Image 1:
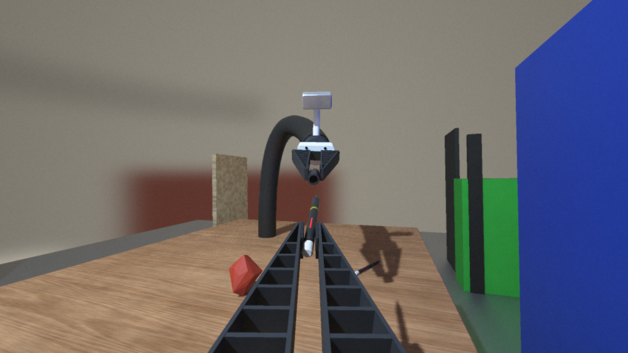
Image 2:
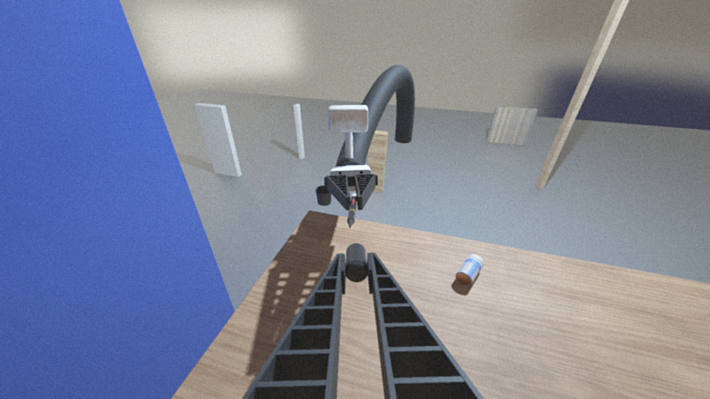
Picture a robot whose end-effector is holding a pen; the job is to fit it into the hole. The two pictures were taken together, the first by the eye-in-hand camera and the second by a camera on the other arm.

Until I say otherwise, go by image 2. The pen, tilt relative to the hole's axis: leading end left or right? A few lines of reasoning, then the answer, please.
Leading end at (349, 228)
50 mm back along its center line: (352, 210)
If it were straight, that would be at (350, 210)
The difference has a component of 2.3 px right
At about 0.93 px/mm, that's 2.3 / 0.93 = 2.5 mm
Its rear end leans asin(2.5 / 50) = 3° that way, so its leading end points left
=> Left
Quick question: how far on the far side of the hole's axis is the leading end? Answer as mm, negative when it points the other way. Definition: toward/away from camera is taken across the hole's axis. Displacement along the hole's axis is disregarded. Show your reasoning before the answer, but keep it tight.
Image 2: leading end at (349, 228), hole at (356, 252)
Image 1: leading end at (317, 194), hole at (313, 179)
Let g be the gap along the axis, d the offset away from image 2's camera, and s the offset to the right in image 2
s ≈ -5.0 mm
In image 2 it looks 21.4 mm out along the axis: 0.46 g - 0.89 d - 0.02 s = 21.4
In image 1 it looks 15.2 mm out along the axis: 0.3 g + 0.95 d + 0.09 s = 15.2
Solving: g = 48.5 mm, d = 1.1 mm
=> 1.1
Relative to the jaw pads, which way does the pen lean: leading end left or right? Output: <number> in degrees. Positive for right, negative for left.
-5
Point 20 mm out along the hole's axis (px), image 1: (313, 184)
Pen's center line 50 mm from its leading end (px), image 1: (313, 215)
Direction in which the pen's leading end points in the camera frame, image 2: [-0.05, 0.28, -0.96]
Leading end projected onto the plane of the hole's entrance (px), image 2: (349, 253)
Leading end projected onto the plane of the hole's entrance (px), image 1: (317, 180)
